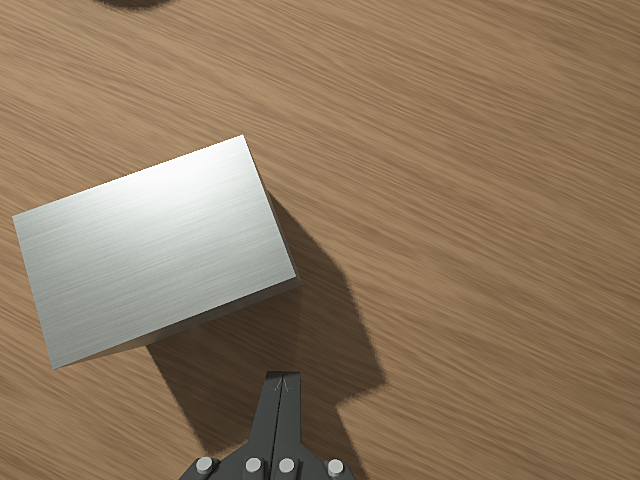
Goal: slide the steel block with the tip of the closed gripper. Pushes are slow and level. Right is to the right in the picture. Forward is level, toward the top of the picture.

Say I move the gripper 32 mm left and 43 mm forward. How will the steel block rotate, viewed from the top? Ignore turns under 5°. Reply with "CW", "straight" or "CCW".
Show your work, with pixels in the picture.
The push goes from (284, 386) to (213, 285).
In the picture, it goes mostly up.
The center of mass is at (186, 257). Projected to the push's height, it's at (194, 260).
The push's line passes through the center of mass.
Pushing up, through the center of mass, slides it with almost no turn.
Answer: straight

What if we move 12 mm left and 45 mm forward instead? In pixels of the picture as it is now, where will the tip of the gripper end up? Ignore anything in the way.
(257, 281)

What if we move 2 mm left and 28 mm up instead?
(271, 403)

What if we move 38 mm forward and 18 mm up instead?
(281, 295)
